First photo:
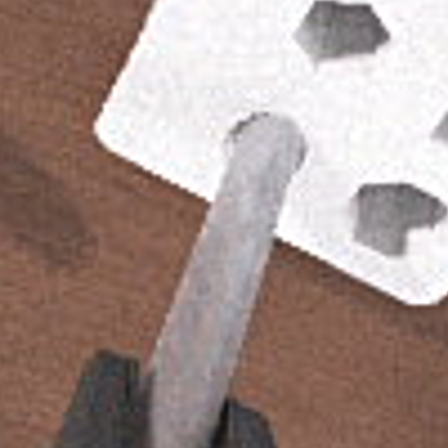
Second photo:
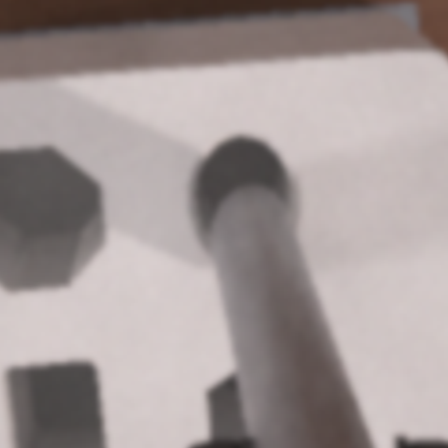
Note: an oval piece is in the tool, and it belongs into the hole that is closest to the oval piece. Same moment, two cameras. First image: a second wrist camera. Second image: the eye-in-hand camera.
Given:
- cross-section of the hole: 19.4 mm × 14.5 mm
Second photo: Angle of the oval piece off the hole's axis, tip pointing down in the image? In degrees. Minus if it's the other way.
-4.2
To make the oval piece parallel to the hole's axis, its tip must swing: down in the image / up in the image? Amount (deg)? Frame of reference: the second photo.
4.2° down
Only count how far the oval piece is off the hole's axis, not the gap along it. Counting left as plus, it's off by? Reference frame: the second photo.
-0.8 mm
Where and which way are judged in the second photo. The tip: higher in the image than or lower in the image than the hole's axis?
Lower
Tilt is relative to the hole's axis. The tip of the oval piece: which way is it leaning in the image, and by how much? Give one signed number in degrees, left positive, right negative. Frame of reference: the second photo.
2.4°
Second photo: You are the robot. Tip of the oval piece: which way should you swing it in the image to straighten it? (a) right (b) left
a
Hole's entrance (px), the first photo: (263, 151)
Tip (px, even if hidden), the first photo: (269, 142)
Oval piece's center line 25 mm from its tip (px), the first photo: (241, 222)
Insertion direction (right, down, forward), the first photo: [0.30, -0.61, 0.74]
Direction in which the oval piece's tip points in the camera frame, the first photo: [0.30, -0.54, 0.79]
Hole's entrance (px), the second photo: (244, 201)
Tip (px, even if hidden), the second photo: (251, 238)
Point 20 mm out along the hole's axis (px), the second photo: (251, 237)
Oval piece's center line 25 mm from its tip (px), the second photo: (269, 302)
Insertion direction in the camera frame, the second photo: [-0.12, -0.27, 0.96]
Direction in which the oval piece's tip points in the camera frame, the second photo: [-0.16, -0.33, 0.93]
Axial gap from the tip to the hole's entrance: 2.3 mm
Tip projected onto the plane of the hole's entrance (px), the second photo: (251, 234)
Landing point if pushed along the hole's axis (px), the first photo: (271, 134)
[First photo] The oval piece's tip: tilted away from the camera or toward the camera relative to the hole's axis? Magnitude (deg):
4.7° away
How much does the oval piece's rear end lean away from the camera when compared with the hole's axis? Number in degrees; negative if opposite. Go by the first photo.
-4.7
